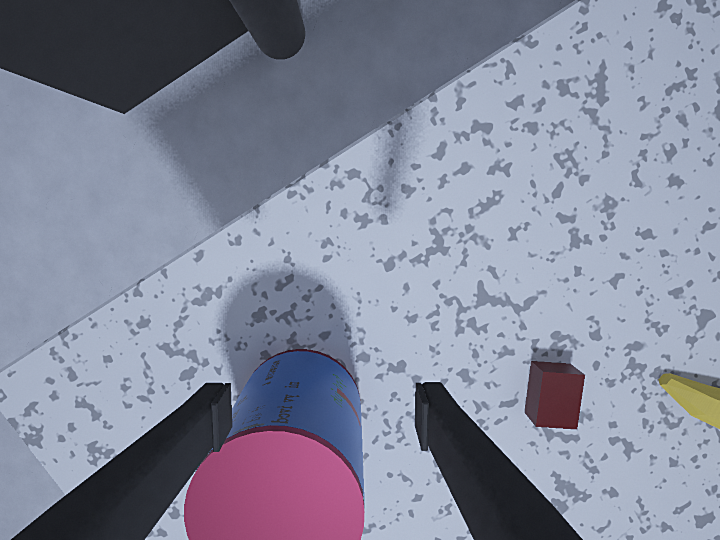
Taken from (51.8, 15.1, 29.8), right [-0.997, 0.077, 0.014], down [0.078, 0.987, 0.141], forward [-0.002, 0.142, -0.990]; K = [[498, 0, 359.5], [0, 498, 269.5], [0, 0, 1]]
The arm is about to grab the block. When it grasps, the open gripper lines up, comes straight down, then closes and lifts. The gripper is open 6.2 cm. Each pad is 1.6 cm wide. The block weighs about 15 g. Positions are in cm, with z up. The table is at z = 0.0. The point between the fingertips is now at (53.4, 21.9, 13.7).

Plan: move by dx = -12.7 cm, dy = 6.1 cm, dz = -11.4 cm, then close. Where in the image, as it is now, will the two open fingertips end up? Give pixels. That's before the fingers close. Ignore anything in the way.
(507, 407) and (613, 407)

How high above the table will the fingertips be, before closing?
2.3 cm

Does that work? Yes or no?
No

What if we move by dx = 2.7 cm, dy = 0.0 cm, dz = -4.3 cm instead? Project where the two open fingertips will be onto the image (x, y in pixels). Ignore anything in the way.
(192, 368) and (338, 367)

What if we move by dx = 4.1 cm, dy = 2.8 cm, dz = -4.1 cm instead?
(168, 435) and (313, 435)
